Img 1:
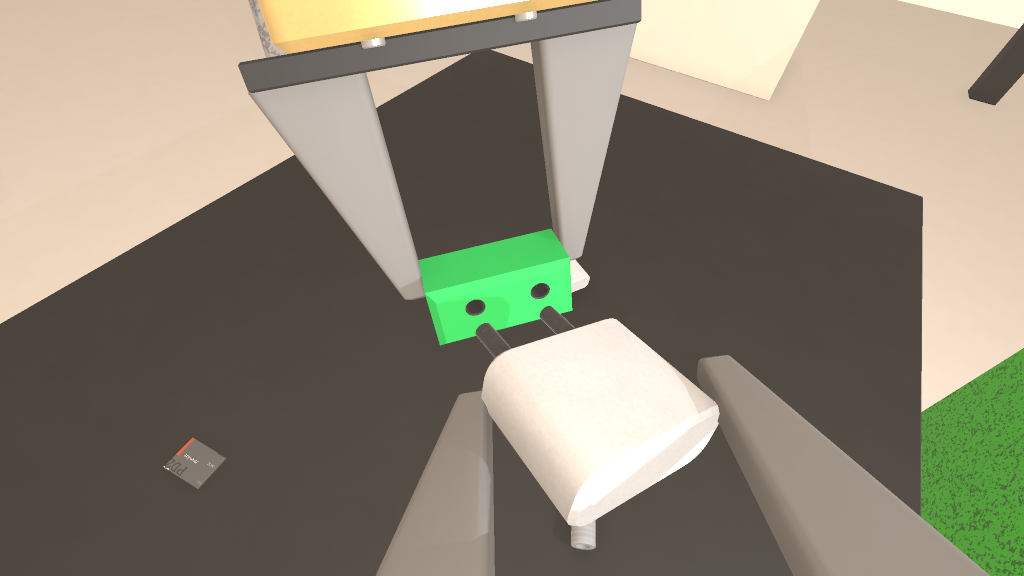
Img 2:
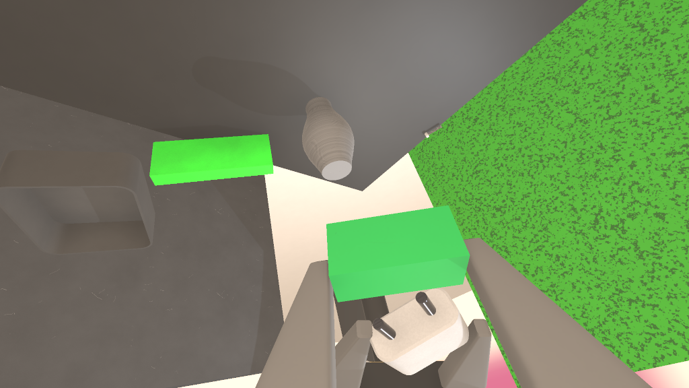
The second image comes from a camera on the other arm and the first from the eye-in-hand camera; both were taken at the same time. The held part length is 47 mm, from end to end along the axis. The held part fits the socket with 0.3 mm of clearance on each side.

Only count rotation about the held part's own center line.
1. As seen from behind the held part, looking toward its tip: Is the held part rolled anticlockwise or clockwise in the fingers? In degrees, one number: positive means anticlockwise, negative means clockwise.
-20

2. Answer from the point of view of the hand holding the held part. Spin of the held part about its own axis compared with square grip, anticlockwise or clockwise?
Clockwise
